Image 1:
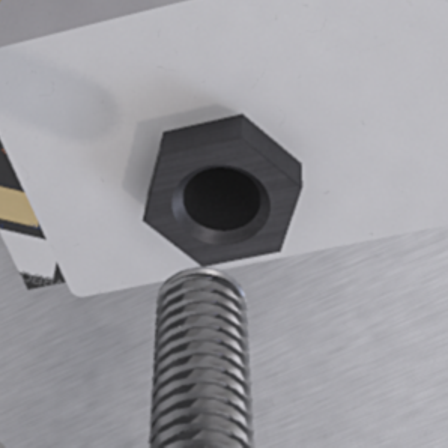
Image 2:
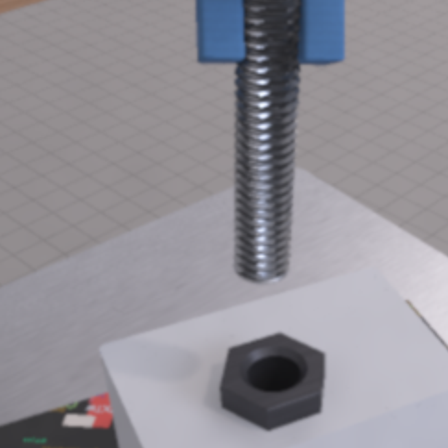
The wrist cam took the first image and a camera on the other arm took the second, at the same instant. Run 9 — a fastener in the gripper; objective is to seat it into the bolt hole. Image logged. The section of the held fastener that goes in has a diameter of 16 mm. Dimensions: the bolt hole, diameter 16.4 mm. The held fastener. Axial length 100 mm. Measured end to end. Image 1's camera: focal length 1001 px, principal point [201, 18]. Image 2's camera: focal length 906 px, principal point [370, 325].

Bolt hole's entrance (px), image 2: [273, 368]
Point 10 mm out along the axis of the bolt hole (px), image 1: [218, 236]
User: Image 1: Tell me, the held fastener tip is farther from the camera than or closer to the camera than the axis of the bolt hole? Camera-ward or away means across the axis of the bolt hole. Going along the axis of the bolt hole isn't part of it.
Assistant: Closer
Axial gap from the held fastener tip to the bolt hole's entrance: 34 mm
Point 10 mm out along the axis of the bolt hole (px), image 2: [272, 343]
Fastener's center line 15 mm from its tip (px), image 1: [201, 364]
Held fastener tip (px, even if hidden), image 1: [201, 299]
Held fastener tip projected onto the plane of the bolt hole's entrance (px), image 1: [211, 184]
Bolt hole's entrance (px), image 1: [221, 205]
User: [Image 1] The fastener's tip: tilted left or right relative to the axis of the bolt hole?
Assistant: Left
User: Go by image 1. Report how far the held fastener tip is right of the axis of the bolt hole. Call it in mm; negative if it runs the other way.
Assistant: -2
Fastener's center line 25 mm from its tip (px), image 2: [263, 191]
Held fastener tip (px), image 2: [261, 268]
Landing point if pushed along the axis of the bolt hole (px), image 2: [265, 357]
